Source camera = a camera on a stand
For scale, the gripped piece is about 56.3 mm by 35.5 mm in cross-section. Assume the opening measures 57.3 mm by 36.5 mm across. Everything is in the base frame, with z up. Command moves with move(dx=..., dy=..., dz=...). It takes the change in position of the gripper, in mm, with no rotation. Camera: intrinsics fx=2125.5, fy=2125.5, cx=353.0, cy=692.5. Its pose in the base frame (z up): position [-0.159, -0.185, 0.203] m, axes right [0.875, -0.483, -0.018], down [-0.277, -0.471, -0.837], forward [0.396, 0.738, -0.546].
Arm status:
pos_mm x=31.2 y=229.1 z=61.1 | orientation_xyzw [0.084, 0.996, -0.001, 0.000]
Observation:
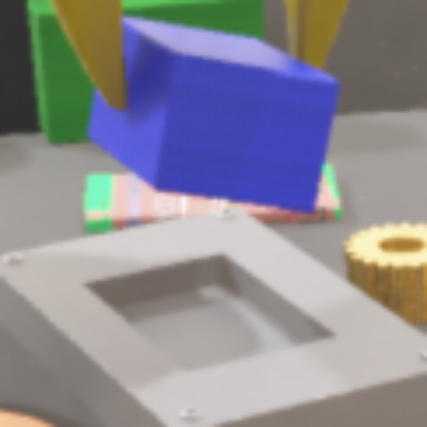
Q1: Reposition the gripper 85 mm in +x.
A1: move(dx=85.0, dy=0.0, dz=0.0)
